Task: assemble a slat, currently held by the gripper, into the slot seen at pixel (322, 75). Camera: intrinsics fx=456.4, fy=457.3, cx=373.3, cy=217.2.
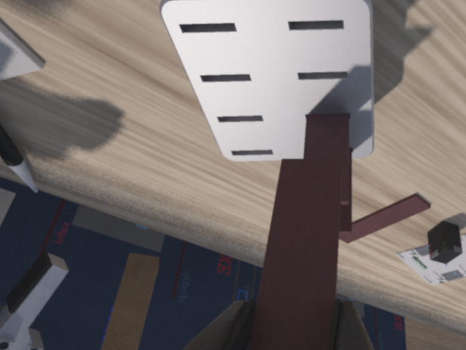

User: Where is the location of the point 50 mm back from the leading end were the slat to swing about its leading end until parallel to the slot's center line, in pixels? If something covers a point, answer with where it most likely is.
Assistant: (303, 302)
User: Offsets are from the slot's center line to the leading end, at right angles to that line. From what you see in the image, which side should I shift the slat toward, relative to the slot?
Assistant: The right
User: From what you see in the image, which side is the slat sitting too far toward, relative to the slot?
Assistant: The left
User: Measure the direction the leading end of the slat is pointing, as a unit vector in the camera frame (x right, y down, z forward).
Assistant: [-0.01, -0.77, 0.63]
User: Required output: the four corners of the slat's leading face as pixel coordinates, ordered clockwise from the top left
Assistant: (281, 158), (342, 158), (342, 164), (283, 164)
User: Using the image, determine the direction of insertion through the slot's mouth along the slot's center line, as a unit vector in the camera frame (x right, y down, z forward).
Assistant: [-0.03, -0.84, 0.54]
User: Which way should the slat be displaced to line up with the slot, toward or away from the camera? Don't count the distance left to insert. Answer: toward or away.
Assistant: away
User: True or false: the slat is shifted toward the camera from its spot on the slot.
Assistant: True
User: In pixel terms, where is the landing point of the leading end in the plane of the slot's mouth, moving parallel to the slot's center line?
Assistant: (319, 47)
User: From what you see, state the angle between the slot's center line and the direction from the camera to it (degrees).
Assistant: 40°
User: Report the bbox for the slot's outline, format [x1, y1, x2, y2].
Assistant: [297, 71, 347, 79]
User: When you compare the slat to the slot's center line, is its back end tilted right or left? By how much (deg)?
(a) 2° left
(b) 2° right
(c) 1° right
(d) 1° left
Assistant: a
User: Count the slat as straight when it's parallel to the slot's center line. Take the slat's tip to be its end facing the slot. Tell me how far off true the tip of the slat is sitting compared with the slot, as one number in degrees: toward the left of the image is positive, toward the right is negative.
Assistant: -2°
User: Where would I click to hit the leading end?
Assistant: (312, 161)
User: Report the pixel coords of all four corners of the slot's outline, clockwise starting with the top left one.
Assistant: (297, 73), (346, 71), (347, 78), (299, 79)
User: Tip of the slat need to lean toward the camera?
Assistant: Yes
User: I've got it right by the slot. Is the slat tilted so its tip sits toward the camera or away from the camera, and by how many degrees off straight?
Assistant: Tip away from the camera, 6°
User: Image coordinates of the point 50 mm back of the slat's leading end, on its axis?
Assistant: (297, 293)
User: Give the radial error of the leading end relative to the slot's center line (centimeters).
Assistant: 1.40 cm
